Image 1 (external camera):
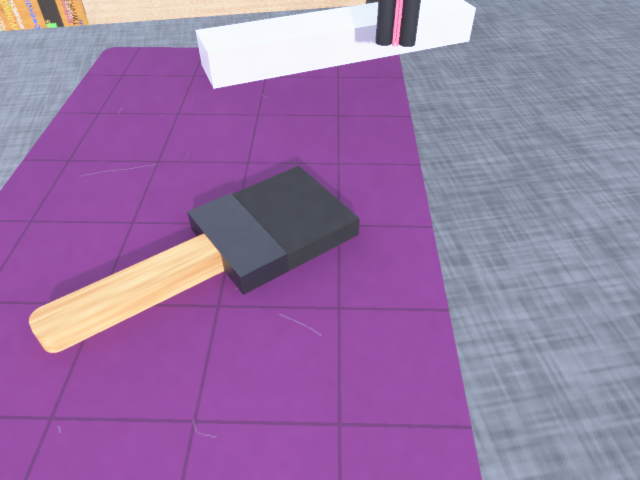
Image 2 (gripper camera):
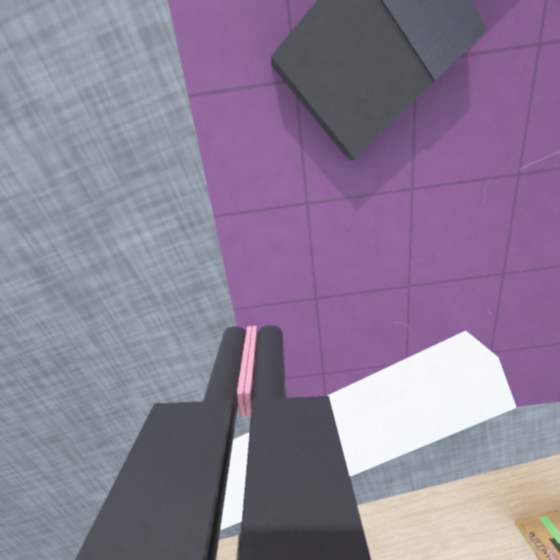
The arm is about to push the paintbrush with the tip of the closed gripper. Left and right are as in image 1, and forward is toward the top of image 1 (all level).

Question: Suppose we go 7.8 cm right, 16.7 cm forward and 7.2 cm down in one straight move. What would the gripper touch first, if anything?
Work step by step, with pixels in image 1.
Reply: Path of the gripper's tip: (395, 43) to (452, 41)
Height above the table: 5.9 cm to -1.3 cm
After 14.0 cm, a finger hits the bar at (427, 39).
Answer: The bar
